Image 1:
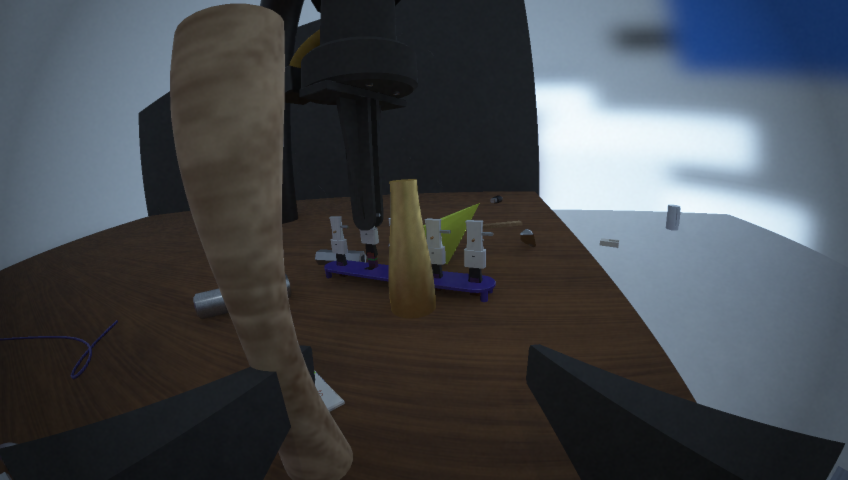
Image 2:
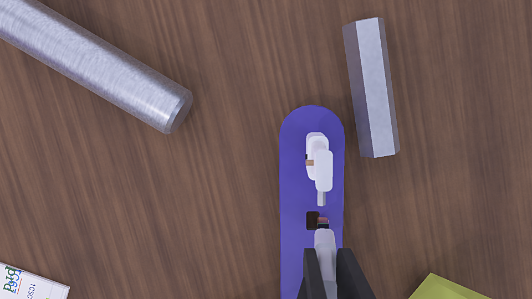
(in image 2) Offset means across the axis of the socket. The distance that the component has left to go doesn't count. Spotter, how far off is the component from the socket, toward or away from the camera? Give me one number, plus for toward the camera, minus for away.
-2.5 mm
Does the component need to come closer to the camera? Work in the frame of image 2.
Yes.
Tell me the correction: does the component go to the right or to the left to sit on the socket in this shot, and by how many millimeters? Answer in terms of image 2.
To the left, 3.1 millimeters
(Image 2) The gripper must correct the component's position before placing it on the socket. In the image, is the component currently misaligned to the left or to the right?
To the right
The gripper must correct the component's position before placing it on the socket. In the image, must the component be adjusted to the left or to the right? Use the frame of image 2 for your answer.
To the left
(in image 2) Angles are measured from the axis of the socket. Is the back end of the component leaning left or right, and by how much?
Left, 4.1°
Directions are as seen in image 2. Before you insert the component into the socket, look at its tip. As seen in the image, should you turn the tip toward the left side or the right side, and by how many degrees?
The left side, 4.1 degrees
